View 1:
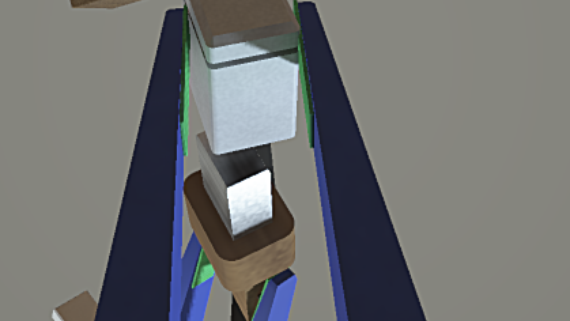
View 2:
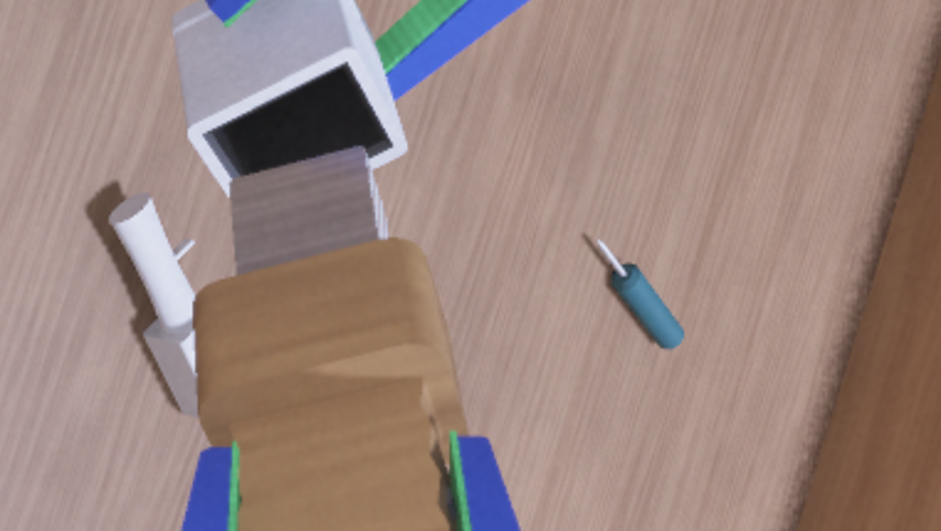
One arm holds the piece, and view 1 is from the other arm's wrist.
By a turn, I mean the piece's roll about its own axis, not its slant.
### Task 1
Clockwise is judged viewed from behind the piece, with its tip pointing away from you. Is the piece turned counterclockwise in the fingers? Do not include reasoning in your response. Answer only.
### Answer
Yes

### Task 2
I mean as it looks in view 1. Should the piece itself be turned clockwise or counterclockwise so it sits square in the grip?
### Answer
Counterclockwise

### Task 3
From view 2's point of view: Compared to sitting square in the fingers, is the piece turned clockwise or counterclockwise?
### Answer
Counterclockwise

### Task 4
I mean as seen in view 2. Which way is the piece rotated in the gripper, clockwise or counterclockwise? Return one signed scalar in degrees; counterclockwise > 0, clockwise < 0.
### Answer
13
